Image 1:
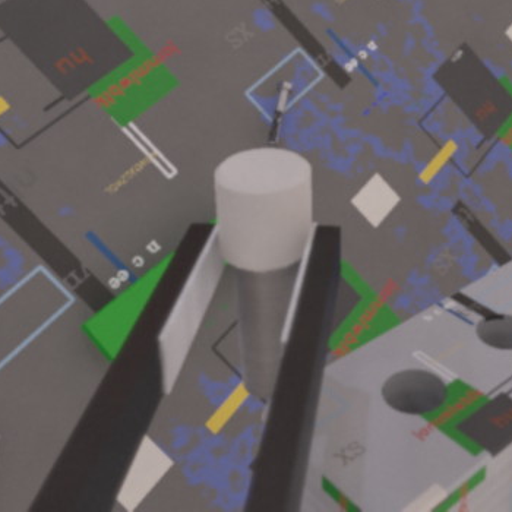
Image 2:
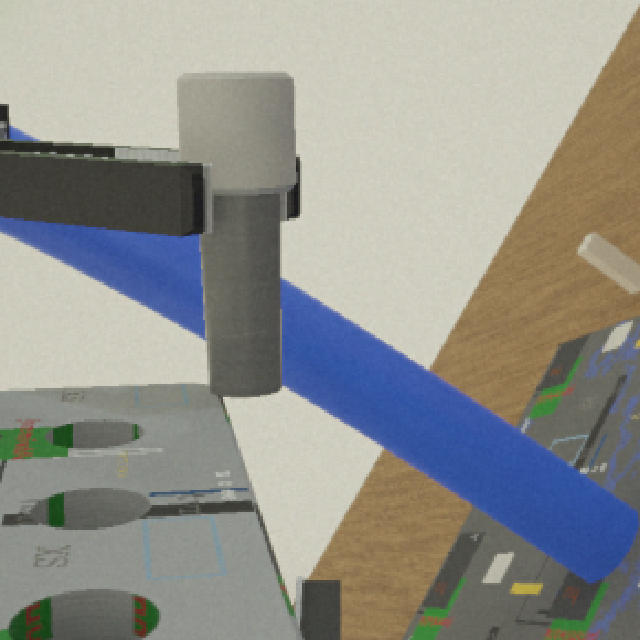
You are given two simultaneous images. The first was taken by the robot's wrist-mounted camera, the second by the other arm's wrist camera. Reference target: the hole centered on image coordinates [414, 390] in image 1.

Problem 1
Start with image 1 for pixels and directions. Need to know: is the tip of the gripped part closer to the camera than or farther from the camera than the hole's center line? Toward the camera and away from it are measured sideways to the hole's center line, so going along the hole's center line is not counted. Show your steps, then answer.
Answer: Image 1: tip at [271, 378], hole at [414, 390]
Image 2: tip at [245, 388], hole at [95, 433]
Let g be the gap along the axis, d the offset away from image 1's camera, and s the offset to the right in image 1
s ≈ -27.8 mm
In image 1 it looks 1.6 mm out along the axis: 0.77 g + 0.64 d + 0.07 s = 1.6
In image 2 it looks 5.4 mm out along the axis: 0.96 g - 0.19 d - 0.22 s = 5.4
Solving: g = 0.3 mm, d = 5.2 mm
Answer: Farther

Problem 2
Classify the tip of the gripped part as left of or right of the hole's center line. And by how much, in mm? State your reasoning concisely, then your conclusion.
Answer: Tip at [271, 378], hole at [414, 390]
Gap along the axis ≈ 0.3 mm
Pushed straight in, it lands at [271, 380]
Its miss has a component of 143.6 px left
Scale that way ≈ 5.16 px/mm
Offset = 143.6 / 5.16 = 27.8 mm
Answer: Left, 27.8 mm

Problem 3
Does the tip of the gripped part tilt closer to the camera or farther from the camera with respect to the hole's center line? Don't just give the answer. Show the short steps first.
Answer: If it were straight, the gripped part would be seen about 51° from end-on
It's seen about 50° from end-on
Its tail end leans 51 - 50 = 1° closer to the camera, so its tip points farther from the camera
Answer: Farther

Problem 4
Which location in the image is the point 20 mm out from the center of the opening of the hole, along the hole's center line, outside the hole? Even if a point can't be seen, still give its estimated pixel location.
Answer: [417, 302]

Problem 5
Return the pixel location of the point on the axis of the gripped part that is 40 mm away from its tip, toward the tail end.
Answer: [264, 197]

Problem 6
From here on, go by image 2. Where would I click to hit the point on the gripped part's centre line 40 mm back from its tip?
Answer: [236, 116]

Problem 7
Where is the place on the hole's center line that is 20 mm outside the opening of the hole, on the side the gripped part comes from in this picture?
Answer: [90, 282]

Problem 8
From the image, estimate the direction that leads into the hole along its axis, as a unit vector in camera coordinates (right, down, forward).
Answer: [-0.01, 0.98, 0.19]

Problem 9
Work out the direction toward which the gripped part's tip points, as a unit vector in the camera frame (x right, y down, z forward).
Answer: [0.02, 0.98, 0.18]

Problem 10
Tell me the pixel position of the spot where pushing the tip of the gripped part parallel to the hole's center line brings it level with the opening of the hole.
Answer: [245, 390]

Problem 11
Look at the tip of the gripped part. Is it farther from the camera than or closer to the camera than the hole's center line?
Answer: Farther

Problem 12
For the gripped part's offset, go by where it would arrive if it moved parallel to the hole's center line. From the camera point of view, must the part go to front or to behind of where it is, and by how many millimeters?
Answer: To front, 19.2 mm
